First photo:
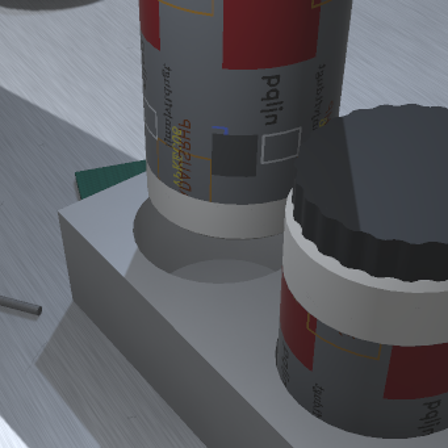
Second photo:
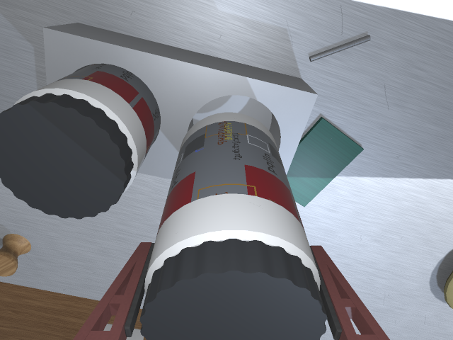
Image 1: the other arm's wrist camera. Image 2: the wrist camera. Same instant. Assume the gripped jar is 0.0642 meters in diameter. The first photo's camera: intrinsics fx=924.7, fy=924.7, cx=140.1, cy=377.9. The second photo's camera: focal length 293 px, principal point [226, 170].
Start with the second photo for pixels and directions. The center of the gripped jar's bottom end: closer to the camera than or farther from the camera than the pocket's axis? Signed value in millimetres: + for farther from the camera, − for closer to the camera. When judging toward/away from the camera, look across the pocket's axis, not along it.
4.2
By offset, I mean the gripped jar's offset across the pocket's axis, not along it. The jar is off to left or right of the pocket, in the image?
Left
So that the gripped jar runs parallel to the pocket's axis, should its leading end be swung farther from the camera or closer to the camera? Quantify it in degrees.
Farther, 3 deg
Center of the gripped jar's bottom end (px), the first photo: [237, 188]
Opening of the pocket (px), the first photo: [221, 223]
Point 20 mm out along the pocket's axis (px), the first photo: [221, 178]
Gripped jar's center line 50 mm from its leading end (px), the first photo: [242, 55]
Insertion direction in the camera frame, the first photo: [0.07, 0.67, 0.74]
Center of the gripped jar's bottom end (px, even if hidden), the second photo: [228, 157]
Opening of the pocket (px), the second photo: [233, 141]
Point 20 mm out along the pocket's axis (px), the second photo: [234, 154]
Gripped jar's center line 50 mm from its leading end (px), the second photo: [229, 205]
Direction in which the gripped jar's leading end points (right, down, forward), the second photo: [-0.01, -0.53, 0.85]
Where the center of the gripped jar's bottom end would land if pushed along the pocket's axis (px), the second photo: [228, 147]
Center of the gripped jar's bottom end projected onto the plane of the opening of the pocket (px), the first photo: [237, 221]
